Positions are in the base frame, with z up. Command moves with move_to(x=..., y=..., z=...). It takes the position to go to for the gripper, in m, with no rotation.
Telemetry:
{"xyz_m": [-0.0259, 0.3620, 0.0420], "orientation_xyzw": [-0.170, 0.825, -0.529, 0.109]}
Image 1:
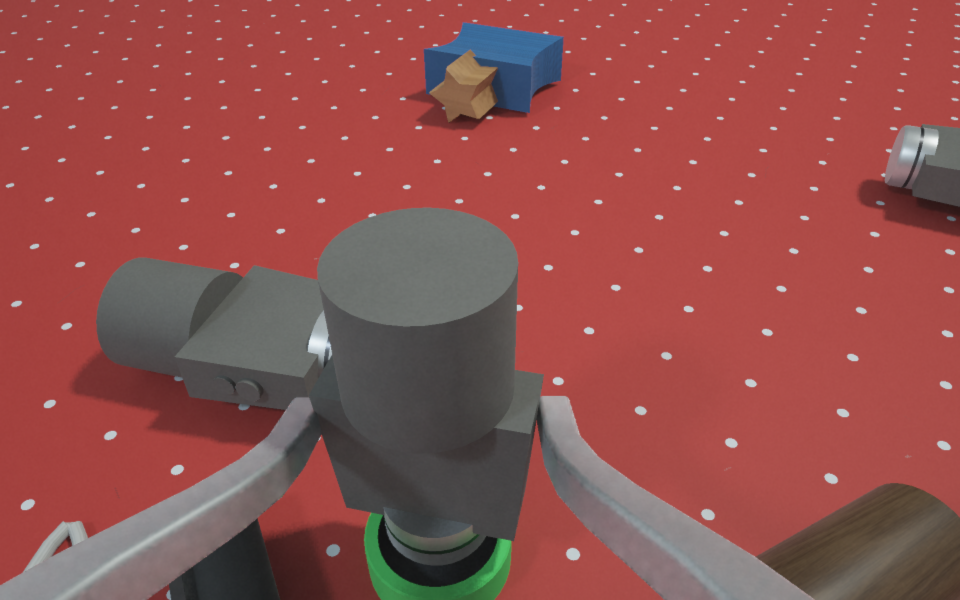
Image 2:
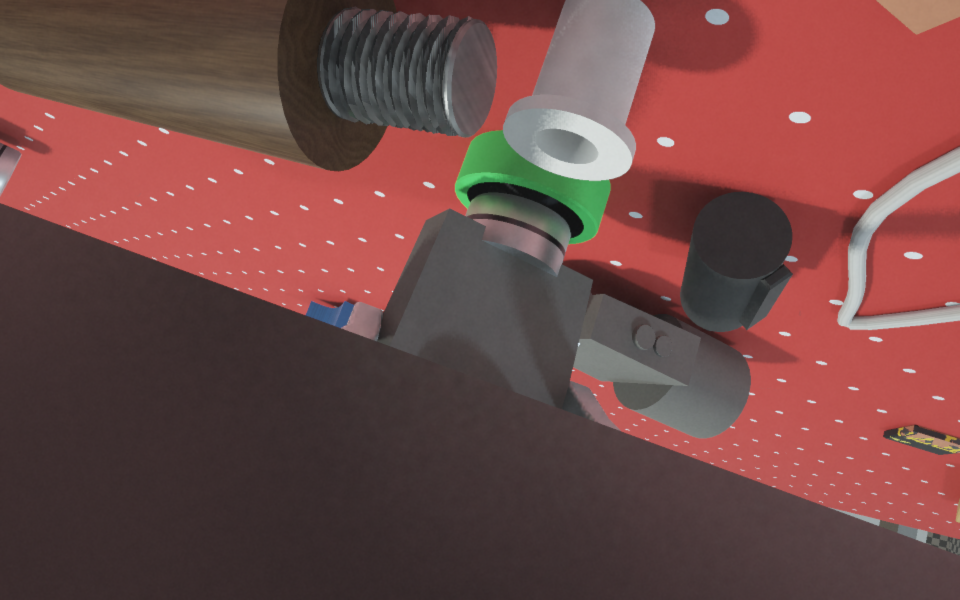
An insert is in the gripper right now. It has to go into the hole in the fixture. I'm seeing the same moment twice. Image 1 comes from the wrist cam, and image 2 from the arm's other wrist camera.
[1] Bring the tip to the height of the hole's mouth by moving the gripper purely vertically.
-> move_to(x=-0.0259, y=0.3620, z=0.0416)
